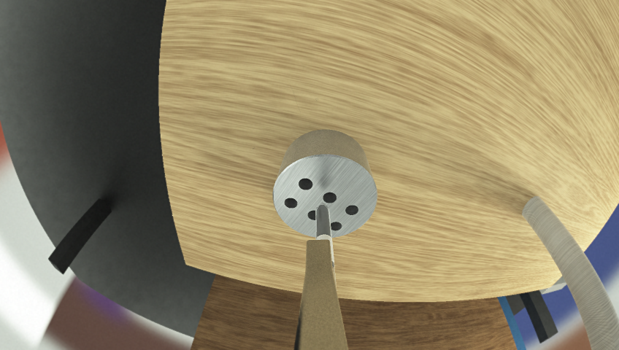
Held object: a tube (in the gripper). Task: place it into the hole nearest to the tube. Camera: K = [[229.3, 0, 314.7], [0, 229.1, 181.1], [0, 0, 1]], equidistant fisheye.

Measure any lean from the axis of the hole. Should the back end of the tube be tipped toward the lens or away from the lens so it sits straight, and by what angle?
Away from the lens, 4°
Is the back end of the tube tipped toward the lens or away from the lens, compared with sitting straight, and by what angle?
Toward the lens, 4°
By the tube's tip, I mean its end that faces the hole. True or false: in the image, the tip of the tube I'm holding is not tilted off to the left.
False
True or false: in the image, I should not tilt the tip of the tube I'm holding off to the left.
True
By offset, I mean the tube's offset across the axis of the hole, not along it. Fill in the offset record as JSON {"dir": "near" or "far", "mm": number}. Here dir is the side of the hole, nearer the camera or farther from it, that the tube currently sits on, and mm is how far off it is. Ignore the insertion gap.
{"dir": "near", "mm": 2.5}
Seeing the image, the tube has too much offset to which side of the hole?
The left
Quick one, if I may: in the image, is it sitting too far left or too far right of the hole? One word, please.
left
